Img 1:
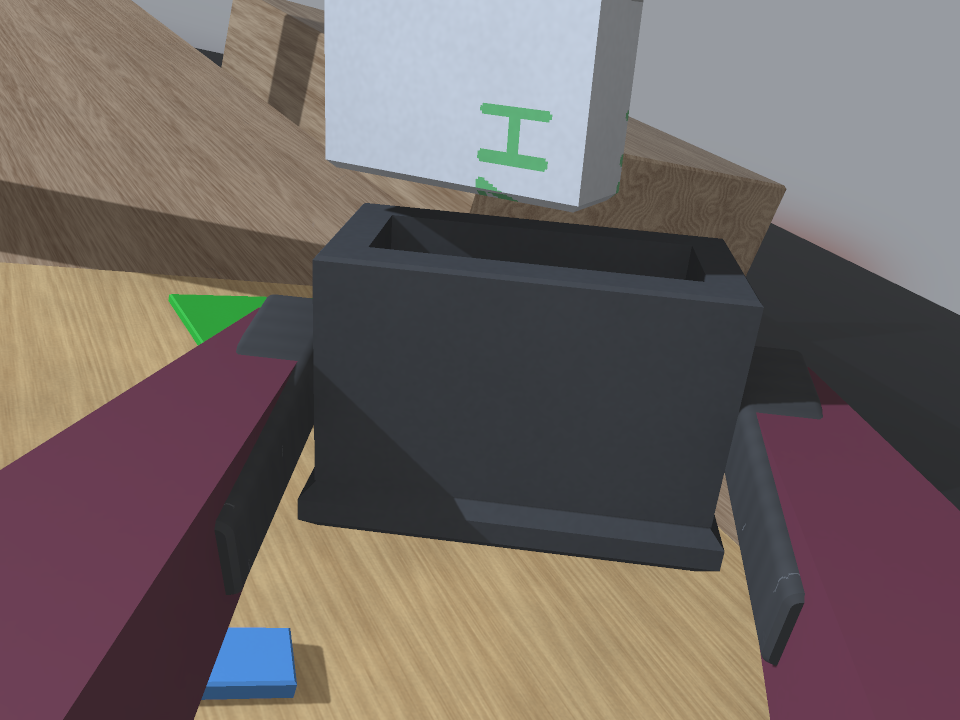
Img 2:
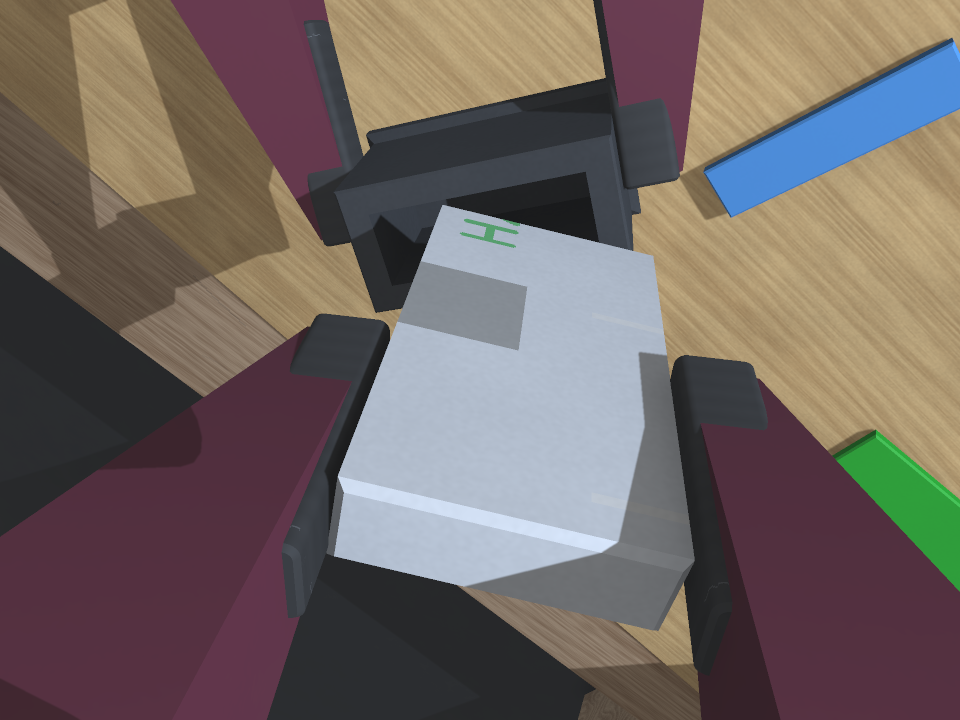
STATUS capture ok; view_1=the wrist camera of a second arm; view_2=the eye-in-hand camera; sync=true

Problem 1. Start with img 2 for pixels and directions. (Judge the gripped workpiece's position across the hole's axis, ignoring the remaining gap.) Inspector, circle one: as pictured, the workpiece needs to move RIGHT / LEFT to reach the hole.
Left

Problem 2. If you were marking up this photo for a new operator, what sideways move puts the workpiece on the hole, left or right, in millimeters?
Left, 9.2 mm

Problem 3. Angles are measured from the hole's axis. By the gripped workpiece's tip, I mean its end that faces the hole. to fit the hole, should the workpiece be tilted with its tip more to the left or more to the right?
right

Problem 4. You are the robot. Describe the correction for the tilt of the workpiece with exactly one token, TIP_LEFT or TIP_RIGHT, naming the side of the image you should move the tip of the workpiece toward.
TIP_RIGHT

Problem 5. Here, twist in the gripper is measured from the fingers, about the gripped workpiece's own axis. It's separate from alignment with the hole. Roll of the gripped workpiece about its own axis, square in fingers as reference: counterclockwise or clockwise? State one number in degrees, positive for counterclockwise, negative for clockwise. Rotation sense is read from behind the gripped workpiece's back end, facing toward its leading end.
-8

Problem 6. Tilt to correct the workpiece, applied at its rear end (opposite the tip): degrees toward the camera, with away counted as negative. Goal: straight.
2°

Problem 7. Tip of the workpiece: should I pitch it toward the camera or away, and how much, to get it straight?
Away, 2°

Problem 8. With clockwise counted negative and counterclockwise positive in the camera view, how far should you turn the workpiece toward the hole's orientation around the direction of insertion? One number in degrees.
+26°

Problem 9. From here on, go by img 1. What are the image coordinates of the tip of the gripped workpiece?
x=466, y=183

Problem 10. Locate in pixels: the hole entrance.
x=538, y=246

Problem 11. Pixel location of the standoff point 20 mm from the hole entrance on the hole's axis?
x=561, y=43

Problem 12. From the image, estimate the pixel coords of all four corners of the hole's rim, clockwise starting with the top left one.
x=392, y=214, x=691, y=245, x=709, y=282, x=368, y=247

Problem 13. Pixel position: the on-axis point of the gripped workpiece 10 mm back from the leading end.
x=471, y=85

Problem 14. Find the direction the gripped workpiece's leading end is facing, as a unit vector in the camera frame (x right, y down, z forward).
[-0.06, 0.92, 0.39]

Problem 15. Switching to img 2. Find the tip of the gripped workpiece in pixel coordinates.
x=540, y=257

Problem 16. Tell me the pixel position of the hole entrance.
x=483, y=231

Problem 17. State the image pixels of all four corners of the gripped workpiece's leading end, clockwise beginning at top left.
x=448, y=209, x=645, y=257, x=628, y=303, x=438, y=257

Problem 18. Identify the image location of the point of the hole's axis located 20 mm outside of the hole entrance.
x=463, y=290

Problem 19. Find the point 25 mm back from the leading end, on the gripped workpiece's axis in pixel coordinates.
x=529, y=348

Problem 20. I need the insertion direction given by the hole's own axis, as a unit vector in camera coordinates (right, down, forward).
[0.14, -0.52, 0.85]

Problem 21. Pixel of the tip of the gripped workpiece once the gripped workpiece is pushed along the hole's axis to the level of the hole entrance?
x=542, y=243

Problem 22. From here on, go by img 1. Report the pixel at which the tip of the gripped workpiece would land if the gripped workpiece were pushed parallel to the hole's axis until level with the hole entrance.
x=462, y=228

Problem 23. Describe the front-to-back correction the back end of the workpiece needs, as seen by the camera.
Leaning toward the camera
